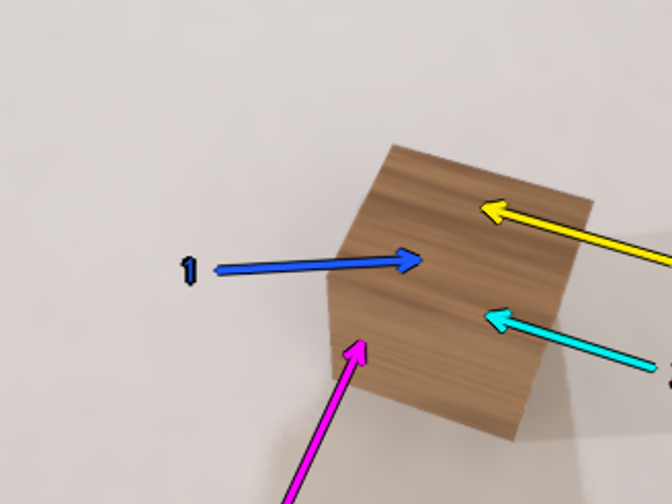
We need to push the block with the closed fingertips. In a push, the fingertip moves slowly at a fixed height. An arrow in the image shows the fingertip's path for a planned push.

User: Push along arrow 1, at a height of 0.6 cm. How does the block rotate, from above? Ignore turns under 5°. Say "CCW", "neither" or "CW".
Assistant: CW
